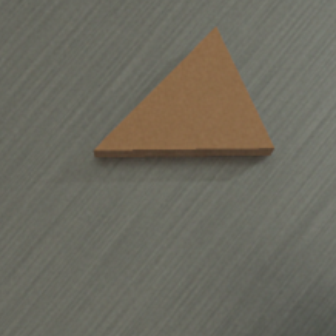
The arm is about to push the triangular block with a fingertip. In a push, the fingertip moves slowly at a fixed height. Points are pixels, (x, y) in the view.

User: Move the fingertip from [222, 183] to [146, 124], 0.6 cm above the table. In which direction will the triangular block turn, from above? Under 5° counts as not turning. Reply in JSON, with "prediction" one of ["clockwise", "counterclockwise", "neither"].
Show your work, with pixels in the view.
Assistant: In the view, it goes mostly left.
The center of mass is at [194, 111].
The push's line passes below the center of mass.
Pushing left, below the center of mass, turns it clockwise.
Answer: {"prediction": "clockwise"}
